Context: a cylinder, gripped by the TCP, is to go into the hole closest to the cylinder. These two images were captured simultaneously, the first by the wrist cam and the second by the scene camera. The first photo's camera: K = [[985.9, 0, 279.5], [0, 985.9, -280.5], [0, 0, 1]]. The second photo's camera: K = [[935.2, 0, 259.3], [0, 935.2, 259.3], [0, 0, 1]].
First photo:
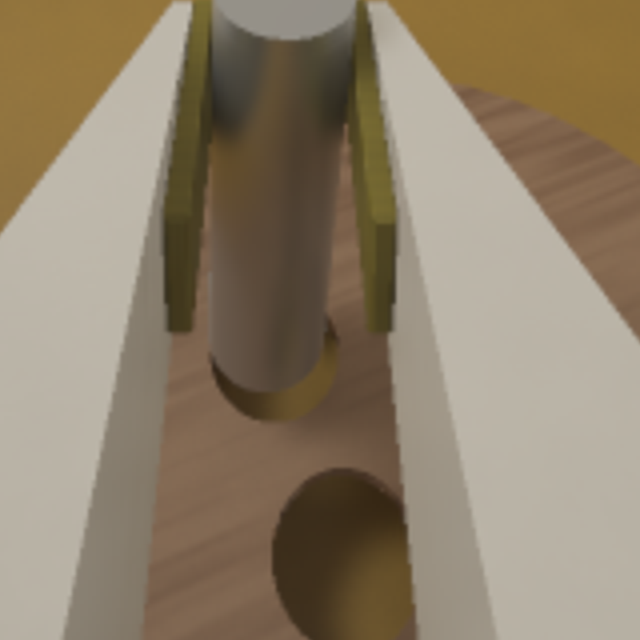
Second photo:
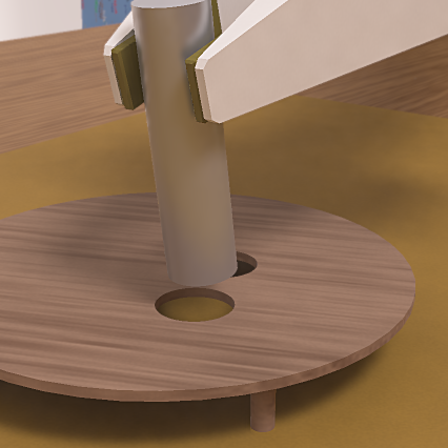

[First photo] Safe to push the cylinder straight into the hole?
Not yet. Tilt the cylinder's tail end 2° to the left and 6° nearer to the camera, pivoting on its lower end. Shift the cylinder 1.1 mm to the right and 1.5 mm further from the camera. Then push it straight in.
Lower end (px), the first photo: [266, 331]
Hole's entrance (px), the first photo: [274, 349]
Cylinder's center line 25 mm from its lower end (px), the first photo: [273, 202]
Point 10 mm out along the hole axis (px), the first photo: [274, 312]
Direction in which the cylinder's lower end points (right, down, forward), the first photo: [-0.04, 0.90, 0.44]
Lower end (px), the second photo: [202, 269]
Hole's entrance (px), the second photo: [194, 304]
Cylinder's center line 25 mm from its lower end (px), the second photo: [190, 163]
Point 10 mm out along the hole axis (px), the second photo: [194, 262]
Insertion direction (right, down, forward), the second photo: [-0.02, 0.93, 0.38]
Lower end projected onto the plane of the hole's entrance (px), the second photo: [202, 302]
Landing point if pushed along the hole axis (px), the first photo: [266, 361]
